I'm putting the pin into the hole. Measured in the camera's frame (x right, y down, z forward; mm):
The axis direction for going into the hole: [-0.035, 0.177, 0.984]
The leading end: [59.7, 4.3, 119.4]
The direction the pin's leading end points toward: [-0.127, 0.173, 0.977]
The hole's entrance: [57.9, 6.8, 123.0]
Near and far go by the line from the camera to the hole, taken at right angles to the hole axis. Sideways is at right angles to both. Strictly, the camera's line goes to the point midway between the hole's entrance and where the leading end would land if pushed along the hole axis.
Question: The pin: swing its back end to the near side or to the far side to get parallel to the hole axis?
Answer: near side
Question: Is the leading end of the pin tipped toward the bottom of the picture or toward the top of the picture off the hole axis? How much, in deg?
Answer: 1° up
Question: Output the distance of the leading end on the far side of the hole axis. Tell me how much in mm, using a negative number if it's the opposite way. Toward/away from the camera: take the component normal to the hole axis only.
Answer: +2
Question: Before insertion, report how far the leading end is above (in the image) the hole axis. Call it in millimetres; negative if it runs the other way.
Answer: +1
